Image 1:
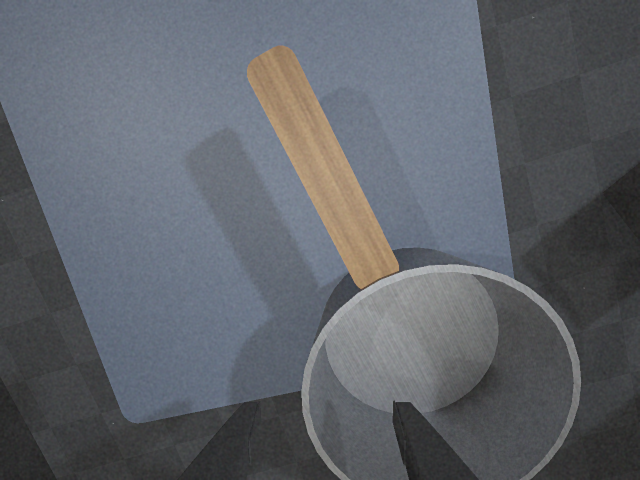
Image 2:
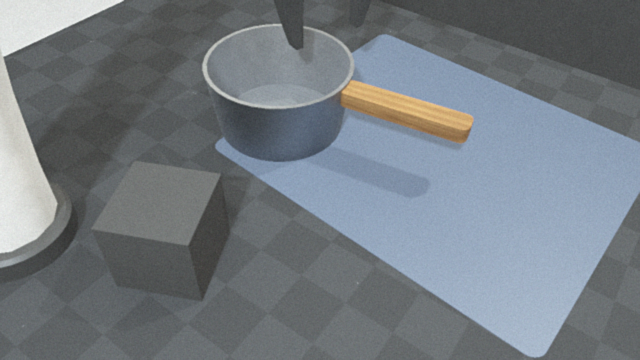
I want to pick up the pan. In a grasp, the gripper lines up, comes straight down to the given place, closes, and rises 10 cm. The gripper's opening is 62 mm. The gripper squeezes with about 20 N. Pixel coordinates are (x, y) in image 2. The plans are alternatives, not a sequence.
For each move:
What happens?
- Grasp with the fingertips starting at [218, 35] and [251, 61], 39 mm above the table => It's held firmly, and lifts cleanly.
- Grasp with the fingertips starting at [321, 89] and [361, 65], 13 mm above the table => It's held firmly, and lifts cleanly.
